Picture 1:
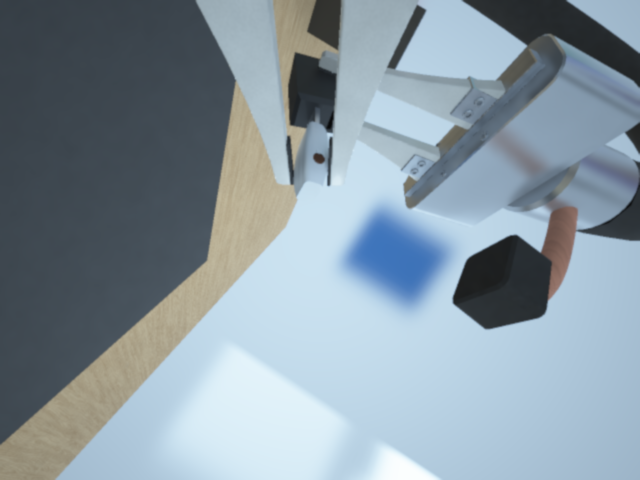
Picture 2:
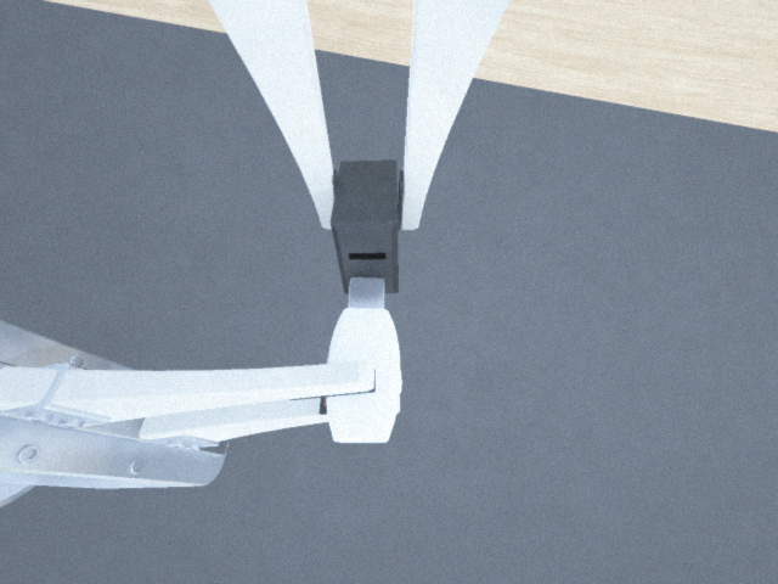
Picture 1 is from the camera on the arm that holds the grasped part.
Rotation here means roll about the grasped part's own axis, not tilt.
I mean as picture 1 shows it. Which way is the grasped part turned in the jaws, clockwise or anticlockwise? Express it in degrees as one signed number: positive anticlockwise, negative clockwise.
-22
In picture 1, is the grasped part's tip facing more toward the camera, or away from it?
Away
